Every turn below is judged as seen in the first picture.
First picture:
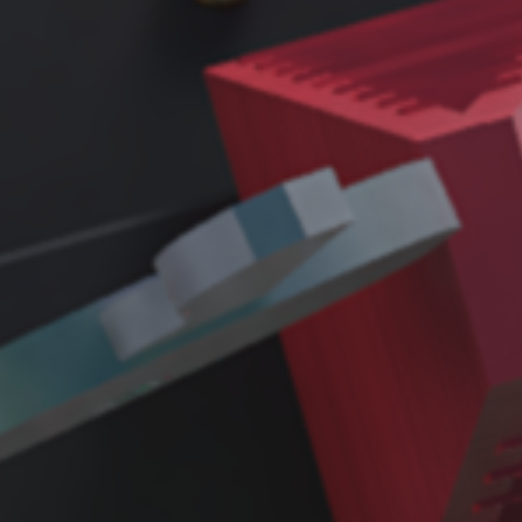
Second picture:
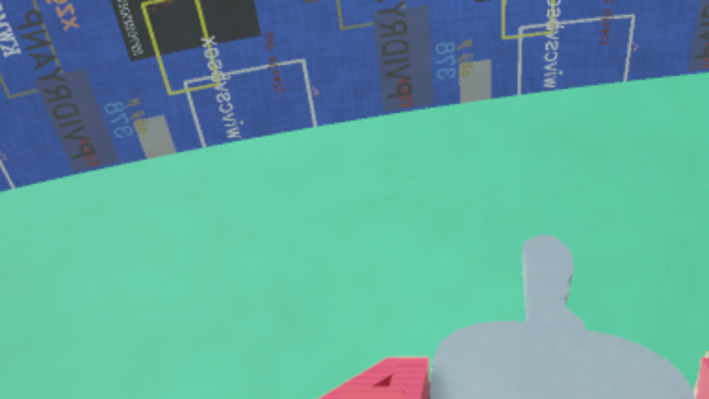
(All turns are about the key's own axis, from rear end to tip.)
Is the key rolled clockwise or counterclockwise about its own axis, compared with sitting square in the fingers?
counterclockwise
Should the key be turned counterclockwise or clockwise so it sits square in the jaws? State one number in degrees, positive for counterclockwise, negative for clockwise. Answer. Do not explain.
-8.7
